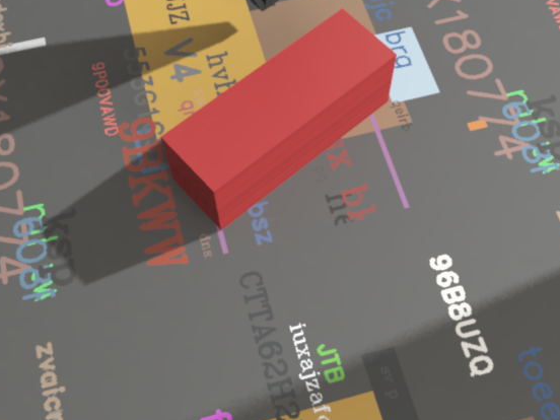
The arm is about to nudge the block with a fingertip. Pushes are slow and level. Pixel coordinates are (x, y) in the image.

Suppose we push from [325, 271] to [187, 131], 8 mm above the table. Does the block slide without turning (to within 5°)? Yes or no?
No
